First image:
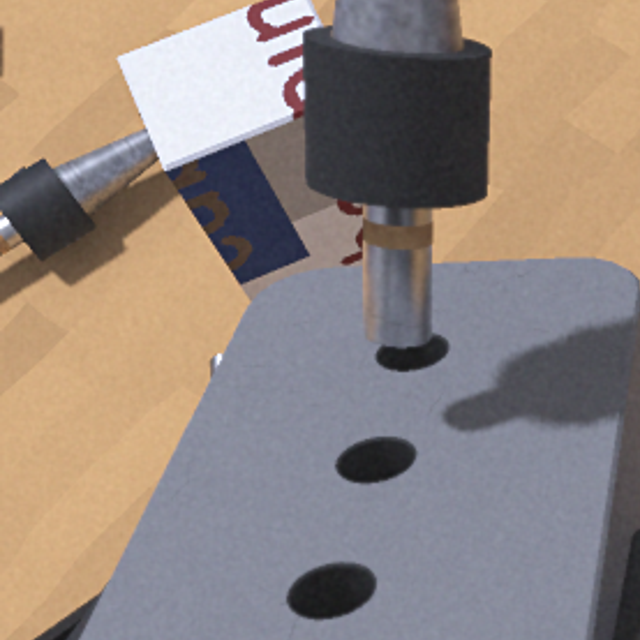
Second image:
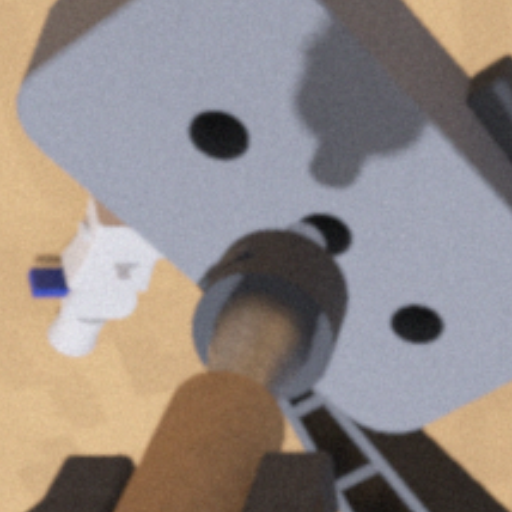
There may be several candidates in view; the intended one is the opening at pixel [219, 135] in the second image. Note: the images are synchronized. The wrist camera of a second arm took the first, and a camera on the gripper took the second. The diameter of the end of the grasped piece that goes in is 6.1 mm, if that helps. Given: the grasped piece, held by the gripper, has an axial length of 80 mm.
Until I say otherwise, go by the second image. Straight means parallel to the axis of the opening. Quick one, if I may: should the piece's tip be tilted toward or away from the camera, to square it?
Toward

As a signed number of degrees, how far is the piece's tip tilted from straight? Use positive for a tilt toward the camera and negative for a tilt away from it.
-16°

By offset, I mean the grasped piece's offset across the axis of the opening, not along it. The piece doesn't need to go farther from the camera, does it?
No, it doesn't.

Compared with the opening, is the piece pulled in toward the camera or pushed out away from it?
Pushed out

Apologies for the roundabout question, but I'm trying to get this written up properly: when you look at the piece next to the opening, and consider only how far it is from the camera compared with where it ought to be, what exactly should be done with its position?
Move it closer to the camera

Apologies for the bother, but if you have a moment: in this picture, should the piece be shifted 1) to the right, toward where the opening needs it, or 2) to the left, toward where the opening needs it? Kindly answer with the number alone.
2

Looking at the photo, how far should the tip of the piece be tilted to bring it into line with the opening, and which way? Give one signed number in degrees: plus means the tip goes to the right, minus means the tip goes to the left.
-6°

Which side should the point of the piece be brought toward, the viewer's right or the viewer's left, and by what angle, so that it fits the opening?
The viewer's left, 6°

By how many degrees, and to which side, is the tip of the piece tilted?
6° to the right
